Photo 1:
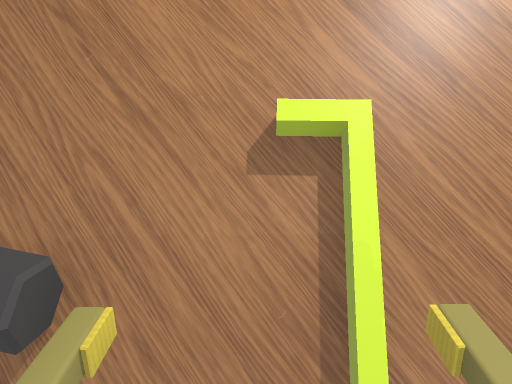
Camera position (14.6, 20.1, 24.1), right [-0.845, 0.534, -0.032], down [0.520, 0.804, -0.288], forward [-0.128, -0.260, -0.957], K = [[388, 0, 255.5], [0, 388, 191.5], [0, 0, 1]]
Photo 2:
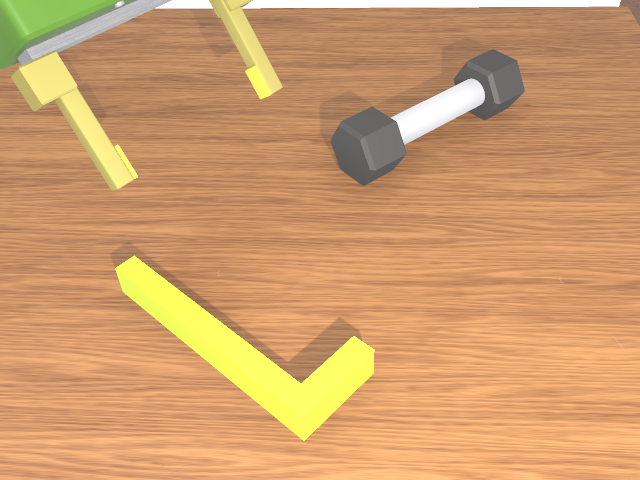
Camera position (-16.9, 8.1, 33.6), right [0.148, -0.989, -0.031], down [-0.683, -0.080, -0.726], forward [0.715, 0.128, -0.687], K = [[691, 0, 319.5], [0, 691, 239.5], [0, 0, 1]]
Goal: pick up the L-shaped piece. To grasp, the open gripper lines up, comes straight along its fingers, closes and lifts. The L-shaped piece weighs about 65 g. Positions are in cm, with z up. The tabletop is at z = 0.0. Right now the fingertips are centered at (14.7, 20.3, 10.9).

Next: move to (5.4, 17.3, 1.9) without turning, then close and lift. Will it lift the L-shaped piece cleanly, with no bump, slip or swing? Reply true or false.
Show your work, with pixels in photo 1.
Open fingertips: (287, 183) and (457, 180)
Their height above the table: 1.9 cm
Way in: clear.
The fingers overlap it by 0.8 cm from their tips.
Width at the pads: 1.5 cm
Once gripped, the pads press on it head-on.
Weight: about 65 g
Center of mass: (349, 207)
The pads can hold that.
Answer: true

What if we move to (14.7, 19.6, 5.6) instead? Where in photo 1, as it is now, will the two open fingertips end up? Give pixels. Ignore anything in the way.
(152, 303) and (371, 301)
